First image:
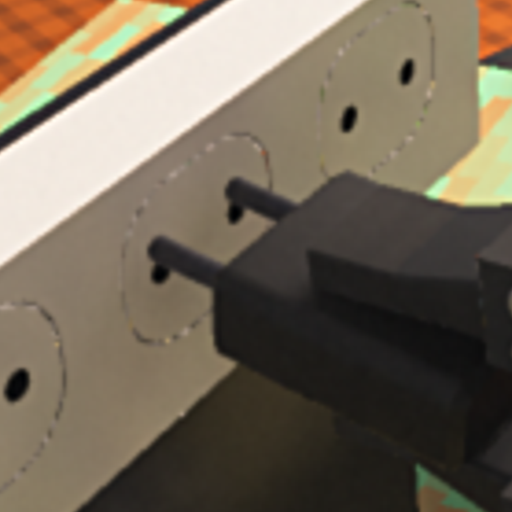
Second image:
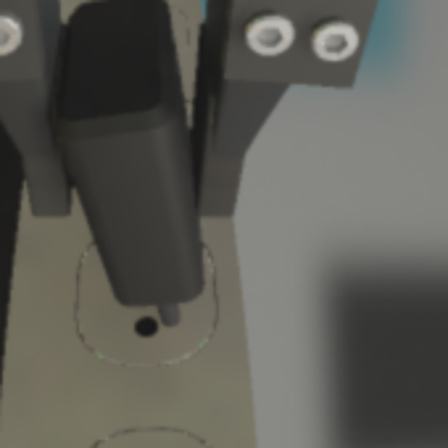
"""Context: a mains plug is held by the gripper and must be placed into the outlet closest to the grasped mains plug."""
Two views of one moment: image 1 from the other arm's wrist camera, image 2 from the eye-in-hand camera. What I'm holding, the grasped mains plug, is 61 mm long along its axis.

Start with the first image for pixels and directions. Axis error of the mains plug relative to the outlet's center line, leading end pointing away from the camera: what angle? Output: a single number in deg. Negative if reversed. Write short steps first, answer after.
If it were straight, the mains plug would be seen about 55° from end-on
It's seen about 59° from end-on
Its rear end leans 59 - 55 = 4° away from the camera, so its leading end points towards the camera
Answer: -4
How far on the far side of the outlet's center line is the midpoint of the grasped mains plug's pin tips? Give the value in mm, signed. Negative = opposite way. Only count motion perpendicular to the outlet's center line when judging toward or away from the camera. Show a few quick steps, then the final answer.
The first image: leading end at [193, 216], outlet at [200, 238]
The second image: leading end at [169, 282], outlet at [145, 289]
Let g be the gap along the axis, d the offset away from the first image's camera, and s the offset downward in the first image
s ≈ -2.9 mm
In the first image it looks -2.3 mm out along the axis: 0.83 g + 0.56 d = -2.3
In the second image it looks 0.9 mm out along the axis: 0.57 g - 0.55 d + 0.61 s = 0.9
Solving: g = 0.3 mm, d = -4.5 mm
Answer: -4.5
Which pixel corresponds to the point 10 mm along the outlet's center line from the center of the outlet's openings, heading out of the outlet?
[249, 256]
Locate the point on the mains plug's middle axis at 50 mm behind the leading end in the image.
[459, 341]
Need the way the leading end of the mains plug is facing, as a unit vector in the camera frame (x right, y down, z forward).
[-0.84, -0.35, 0.41]
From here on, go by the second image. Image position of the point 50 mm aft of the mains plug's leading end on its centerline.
[127, 104]
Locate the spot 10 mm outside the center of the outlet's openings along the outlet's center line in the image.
[142, 261]
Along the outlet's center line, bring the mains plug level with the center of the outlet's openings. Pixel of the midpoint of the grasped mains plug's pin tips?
[169, 283]
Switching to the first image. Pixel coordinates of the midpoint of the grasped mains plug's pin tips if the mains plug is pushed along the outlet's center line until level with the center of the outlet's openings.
[192, 215]
